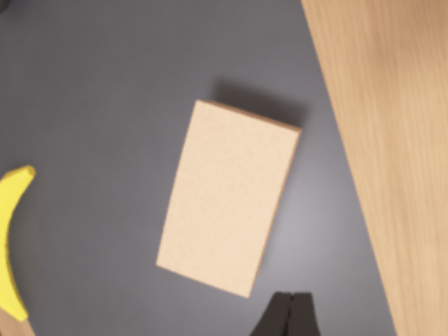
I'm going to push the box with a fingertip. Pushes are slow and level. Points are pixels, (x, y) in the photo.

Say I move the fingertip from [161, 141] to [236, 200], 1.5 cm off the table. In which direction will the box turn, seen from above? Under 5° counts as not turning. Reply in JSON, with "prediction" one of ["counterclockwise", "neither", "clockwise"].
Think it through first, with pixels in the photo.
In the photo, it goes mostly right.
The center of mass is at [228, 197].
The push's line passes through the center of mass.
Pushing right, through the center of mass, slides it with almost no turn.
Answer: {"prediction": "neither"}
